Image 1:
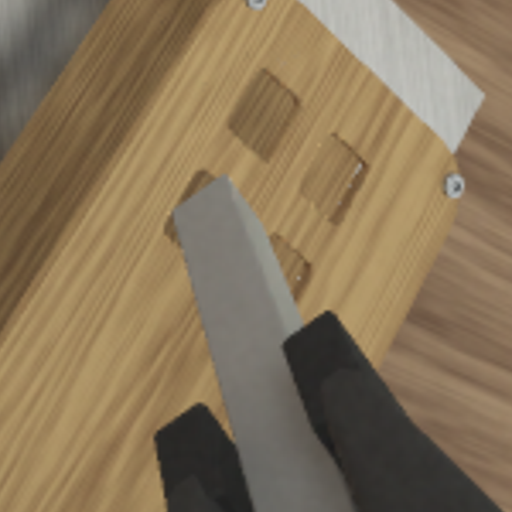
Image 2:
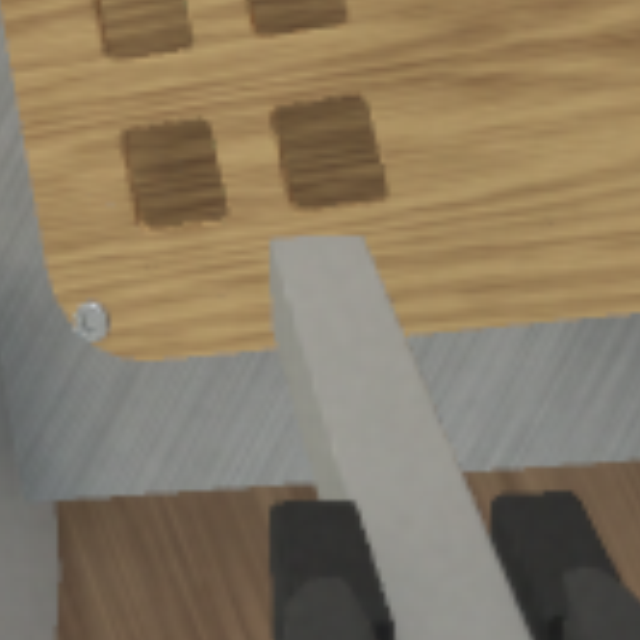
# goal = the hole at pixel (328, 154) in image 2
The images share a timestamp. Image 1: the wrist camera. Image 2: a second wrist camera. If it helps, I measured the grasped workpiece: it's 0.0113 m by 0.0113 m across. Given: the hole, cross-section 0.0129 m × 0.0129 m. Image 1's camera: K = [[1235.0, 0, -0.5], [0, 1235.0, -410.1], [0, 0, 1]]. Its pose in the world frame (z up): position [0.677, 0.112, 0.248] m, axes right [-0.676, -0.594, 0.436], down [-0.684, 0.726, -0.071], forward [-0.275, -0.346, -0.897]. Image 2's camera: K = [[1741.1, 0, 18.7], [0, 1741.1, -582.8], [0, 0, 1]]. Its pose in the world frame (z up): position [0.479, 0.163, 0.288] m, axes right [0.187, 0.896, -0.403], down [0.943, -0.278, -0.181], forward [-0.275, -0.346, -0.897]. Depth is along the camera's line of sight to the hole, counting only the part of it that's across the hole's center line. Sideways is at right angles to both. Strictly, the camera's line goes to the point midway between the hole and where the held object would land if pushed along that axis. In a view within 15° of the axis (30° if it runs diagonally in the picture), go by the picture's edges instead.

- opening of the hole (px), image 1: (203, 218)
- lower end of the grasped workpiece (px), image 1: (217, 220)
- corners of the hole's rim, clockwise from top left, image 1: (200, 166), (244, 205), (207, 270), (161, 231)
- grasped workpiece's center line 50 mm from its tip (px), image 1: (287, 423)
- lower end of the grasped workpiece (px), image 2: (318, 284)
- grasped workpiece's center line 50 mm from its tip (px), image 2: (415, 564)
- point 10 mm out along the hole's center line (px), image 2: (308, 171)
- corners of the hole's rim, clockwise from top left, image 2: (268, 108), (364, 94), (389, 202), (291, 215)
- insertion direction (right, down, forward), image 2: [0.40, 0.18, 0.90]
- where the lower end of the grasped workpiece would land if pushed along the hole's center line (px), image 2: (350, 250)
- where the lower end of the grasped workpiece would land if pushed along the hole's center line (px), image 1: (162, 184)
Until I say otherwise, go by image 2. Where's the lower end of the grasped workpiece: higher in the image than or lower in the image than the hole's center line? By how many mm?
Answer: lower, 11.1 mm
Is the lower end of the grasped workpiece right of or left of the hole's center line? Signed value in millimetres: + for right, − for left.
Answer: 2.5
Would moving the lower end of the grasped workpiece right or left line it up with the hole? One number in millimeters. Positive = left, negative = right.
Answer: 2.5
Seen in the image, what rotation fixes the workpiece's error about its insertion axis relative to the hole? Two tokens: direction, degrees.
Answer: anticlockwise 12
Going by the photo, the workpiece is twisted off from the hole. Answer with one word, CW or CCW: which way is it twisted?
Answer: CW
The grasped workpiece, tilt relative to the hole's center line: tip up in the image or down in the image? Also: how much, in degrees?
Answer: up, 11°
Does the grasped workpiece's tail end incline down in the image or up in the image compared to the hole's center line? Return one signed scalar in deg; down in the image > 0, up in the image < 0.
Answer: 11
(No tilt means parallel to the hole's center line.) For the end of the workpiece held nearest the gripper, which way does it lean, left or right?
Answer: right
